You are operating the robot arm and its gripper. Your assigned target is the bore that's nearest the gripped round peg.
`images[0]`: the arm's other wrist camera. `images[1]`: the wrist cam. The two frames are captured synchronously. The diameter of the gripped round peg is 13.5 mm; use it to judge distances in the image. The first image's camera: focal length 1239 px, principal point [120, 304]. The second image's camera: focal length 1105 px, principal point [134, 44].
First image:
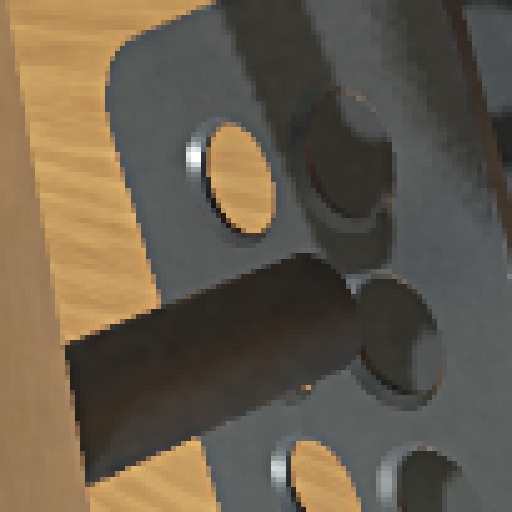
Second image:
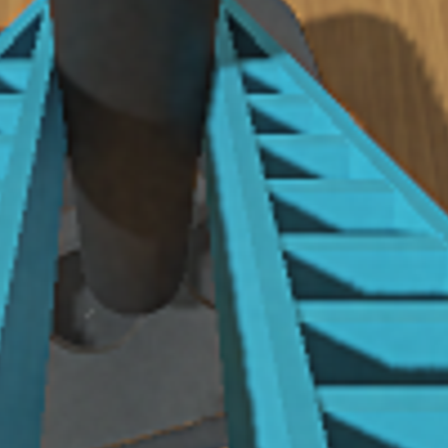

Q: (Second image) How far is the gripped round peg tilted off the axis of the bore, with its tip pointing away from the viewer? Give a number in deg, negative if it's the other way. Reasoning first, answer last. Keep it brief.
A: If it were straight, the gripped round peg would be seen about 18° from end-on
It's seen about 18° from end-on
Its tail end leans 18 - 18 = 0°
So: 0
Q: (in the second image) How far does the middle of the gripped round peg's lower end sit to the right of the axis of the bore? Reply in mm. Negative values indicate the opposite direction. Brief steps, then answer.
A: Tip at [134, 265], bore at [91, 293]
Gap along the axis ≈ 9.1 mm
Pushed straight in, it lands at [134, 285]
Its miss has a component of 43.5 px to the right
Scale that way ≈ 7.18 px/mm
Offset = 43.5 / 7.18 = 6.1 mm
So: 6.1
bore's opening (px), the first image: [386, 339]
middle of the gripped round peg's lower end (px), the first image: [317, 312]
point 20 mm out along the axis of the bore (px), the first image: [253, 400]
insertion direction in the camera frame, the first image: [0.81, -0.30, 0.50]
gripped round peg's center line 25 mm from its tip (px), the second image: [134, 196]
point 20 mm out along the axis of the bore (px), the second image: [85, 246]
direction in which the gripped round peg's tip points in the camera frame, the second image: [0.00, 0.48, 0.88]
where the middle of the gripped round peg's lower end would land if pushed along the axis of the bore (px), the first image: [375, 287]
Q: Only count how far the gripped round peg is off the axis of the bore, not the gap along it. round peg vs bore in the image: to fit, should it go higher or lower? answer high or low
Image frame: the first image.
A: low
